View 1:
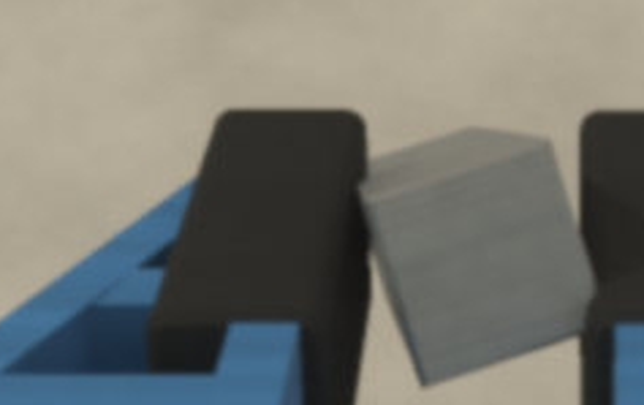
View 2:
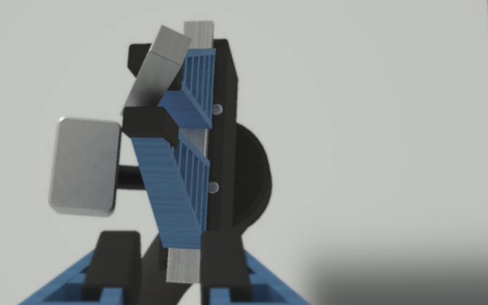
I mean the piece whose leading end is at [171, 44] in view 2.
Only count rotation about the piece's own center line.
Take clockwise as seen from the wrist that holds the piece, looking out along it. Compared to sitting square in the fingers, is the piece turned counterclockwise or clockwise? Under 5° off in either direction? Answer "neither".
Counterclockwise
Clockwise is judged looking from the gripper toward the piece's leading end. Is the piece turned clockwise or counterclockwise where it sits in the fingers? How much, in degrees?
Counterclockwise, 18°
